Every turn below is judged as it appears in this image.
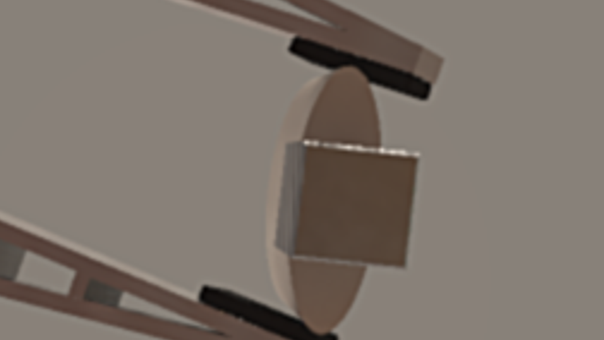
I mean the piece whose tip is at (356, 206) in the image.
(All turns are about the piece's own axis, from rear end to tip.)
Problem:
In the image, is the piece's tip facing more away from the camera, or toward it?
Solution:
toward
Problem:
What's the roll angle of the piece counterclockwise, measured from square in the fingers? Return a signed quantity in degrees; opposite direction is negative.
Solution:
14
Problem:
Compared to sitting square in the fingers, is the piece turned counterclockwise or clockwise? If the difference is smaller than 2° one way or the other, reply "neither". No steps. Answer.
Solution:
counterclockwise
